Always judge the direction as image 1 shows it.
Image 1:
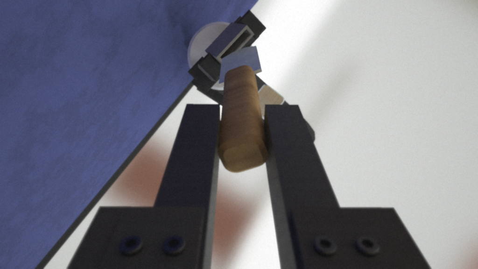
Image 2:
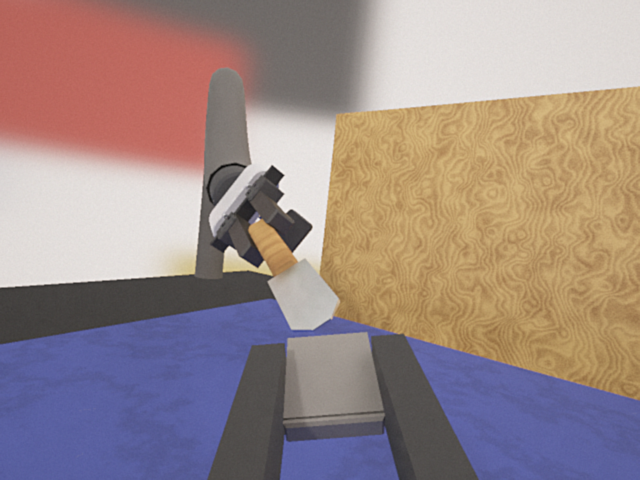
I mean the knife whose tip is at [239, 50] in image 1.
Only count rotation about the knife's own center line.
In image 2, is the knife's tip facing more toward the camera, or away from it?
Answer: toward

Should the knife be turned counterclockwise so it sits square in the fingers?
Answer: no
